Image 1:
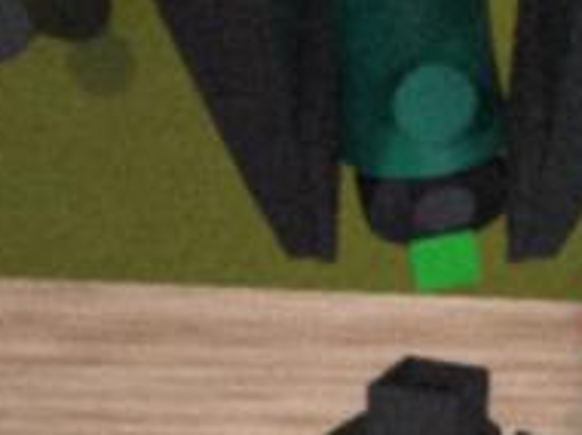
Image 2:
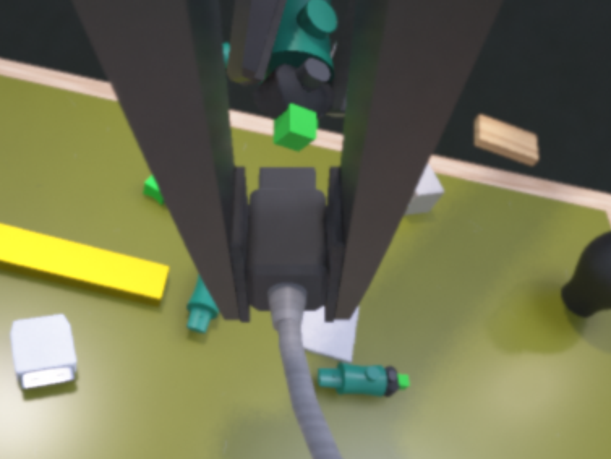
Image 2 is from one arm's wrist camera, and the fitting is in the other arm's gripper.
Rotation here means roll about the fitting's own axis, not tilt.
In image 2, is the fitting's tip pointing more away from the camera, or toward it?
toward
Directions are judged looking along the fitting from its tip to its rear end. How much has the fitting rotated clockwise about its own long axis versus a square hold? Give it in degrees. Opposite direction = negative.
10
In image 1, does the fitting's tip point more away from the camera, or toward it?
away
